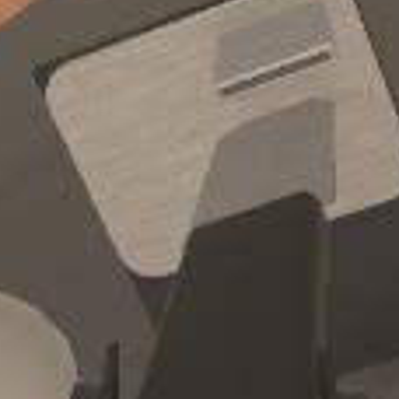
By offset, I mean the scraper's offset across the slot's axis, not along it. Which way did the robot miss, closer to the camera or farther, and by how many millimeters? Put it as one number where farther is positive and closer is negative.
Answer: +3.0 mm

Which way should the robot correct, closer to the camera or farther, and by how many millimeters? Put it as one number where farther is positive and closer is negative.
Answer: -3.0 mm

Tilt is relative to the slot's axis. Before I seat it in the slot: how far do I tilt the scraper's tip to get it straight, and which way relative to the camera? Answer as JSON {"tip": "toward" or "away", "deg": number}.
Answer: {"tip": "toward", "deg": 4}

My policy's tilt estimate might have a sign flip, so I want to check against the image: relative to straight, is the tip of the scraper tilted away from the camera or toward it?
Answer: The tip is tilted away from the camera.

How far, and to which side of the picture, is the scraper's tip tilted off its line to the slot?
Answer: 5° to the right

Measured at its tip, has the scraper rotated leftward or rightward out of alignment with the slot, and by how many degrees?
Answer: Rightward, 5°
